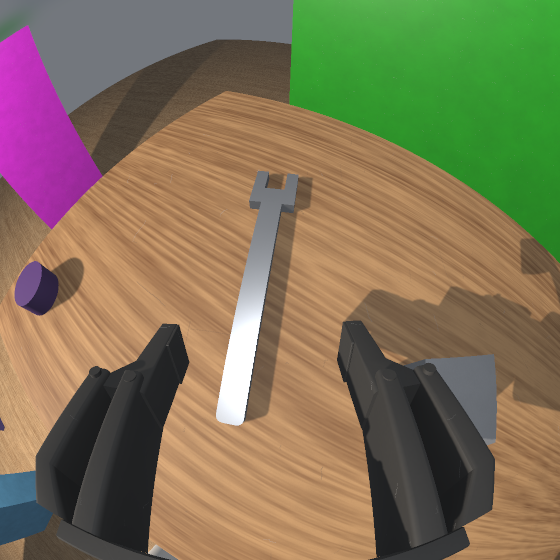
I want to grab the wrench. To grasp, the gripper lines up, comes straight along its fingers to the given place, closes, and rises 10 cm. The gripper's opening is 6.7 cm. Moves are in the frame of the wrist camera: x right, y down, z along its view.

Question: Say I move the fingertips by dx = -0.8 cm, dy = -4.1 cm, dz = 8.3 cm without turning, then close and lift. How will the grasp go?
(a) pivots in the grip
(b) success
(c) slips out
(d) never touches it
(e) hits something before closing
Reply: b

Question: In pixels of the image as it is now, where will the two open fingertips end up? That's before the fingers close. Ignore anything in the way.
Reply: [214, 262] and [303, 260]

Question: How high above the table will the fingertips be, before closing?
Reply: 1.6 cm

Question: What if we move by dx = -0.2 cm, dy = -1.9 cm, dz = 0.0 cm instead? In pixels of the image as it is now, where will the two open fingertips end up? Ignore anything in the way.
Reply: [178, 300] and [335, 297]

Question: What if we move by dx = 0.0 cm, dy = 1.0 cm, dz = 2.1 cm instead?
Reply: [199, 352] and [329, 350]

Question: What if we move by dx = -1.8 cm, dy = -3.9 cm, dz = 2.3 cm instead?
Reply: [168, 259] and [295, 256]
